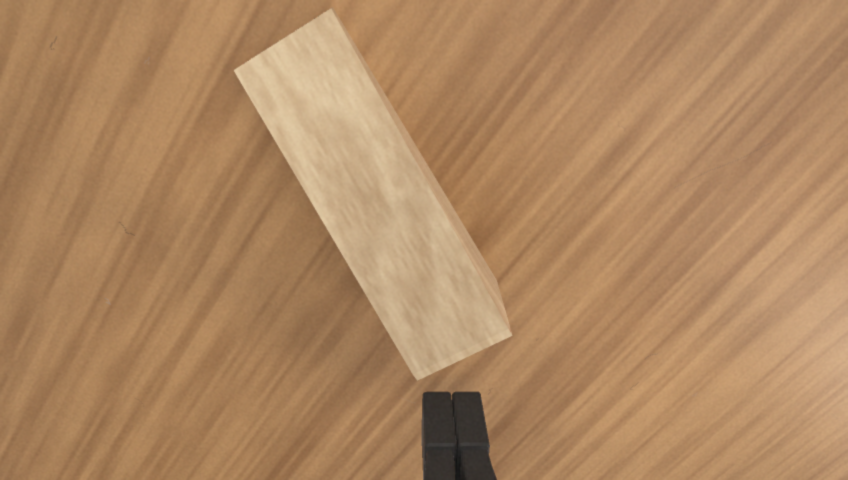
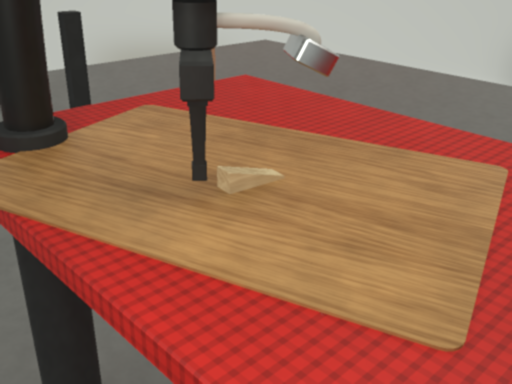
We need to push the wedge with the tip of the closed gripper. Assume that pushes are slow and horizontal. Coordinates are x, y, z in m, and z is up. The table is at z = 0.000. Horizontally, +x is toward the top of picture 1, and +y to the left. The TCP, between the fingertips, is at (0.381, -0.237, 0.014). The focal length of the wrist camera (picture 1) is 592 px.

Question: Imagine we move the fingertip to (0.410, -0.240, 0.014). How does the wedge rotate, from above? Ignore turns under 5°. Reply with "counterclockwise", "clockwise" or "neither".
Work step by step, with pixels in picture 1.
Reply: The push goes from (450, 414) to (463, 318).
In picture 1, it goes mostly up.
The center of mass is at (400, 231). Projected to the push's height, it's at (400, 243).
The push's line passes right of the center of mass.
Pushing up, right of the center of mass, turns it counterclockwise.
Answer: counterclockwise
